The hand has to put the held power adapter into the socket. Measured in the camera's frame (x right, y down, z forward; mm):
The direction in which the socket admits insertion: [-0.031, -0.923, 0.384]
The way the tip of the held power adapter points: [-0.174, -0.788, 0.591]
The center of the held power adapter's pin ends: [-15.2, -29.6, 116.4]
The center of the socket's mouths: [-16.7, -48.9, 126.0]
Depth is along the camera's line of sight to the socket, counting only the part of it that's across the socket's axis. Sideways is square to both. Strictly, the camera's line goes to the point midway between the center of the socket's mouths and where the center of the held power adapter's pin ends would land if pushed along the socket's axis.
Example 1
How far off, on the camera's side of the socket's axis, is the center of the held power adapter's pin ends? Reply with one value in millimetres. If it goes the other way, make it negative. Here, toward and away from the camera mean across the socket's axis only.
2
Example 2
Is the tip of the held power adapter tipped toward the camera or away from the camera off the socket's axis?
Away
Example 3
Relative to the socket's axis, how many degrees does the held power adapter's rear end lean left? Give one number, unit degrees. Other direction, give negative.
-6
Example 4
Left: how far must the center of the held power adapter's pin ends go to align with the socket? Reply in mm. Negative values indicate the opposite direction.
1
